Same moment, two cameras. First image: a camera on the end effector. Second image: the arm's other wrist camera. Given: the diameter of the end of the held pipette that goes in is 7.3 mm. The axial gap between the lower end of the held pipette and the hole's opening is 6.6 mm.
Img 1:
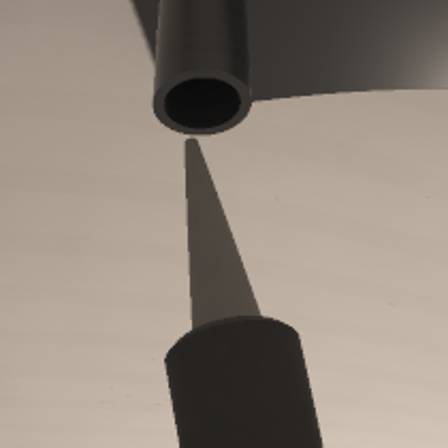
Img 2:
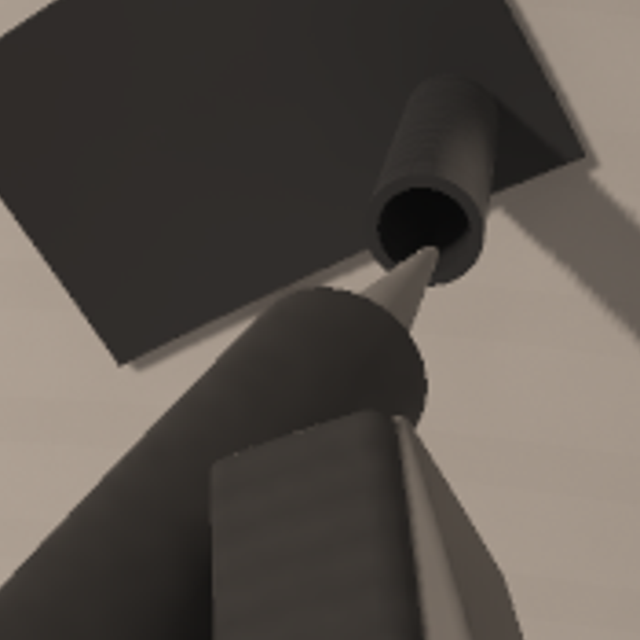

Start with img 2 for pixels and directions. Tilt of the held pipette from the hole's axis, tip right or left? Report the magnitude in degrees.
Right, 9 deg
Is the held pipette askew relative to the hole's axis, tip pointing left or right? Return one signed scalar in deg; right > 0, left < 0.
9
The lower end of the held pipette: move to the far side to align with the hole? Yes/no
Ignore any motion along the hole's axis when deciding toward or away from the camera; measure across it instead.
Yes
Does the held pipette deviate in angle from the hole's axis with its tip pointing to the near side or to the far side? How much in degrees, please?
Far side, 1 deg
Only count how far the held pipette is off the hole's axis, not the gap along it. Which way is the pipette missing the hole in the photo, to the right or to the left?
It's missing it to the right.
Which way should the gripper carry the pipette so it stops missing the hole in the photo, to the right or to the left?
It should carry it to the left.
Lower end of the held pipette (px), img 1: (190, 141)
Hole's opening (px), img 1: (202, 103)
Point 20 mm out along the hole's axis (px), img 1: (203, 229)
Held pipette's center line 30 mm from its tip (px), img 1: (237, 376)
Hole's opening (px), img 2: (424, 231)
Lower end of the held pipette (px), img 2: (430, 253)
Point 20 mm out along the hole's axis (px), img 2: (401, 321)
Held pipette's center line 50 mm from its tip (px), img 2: (204, 546)
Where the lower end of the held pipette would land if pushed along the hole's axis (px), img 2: (436, 227)
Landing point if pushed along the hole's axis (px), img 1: (191, 104)
